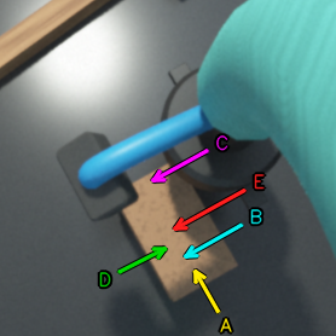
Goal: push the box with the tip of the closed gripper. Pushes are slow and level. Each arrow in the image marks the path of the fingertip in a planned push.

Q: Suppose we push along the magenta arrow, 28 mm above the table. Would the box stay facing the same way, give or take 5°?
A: No
